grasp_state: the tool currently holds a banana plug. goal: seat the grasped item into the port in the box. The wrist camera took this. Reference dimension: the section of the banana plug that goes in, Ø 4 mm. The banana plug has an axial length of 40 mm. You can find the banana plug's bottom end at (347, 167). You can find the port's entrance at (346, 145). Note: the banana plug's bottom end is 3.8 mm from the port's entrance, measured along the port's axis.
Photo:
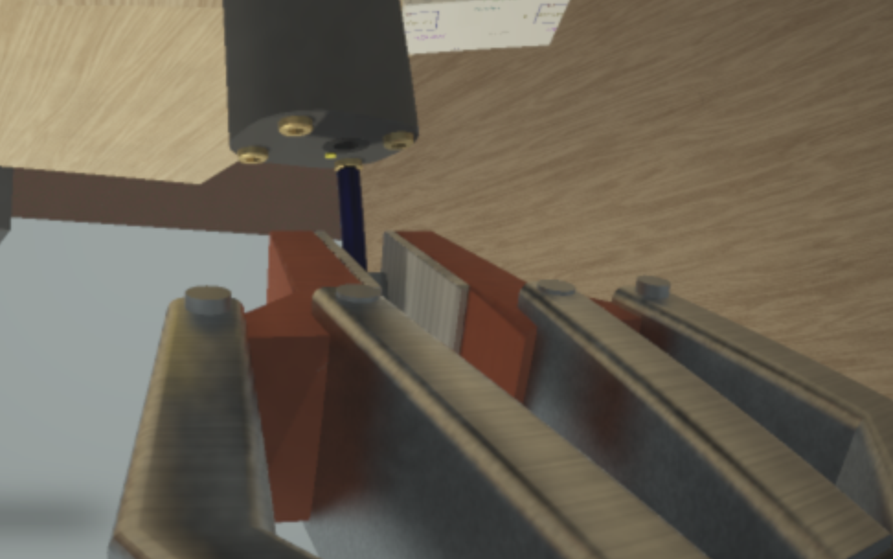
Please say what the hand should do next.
It's lined up and straight, so push it straight in.
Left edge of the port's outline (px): (333, 146)
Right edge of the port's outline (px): (359, 144)
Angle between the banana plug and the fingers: 66°
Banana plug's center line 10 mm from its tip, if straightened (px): (352, 227)
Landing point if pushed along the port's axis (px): (346, 145)
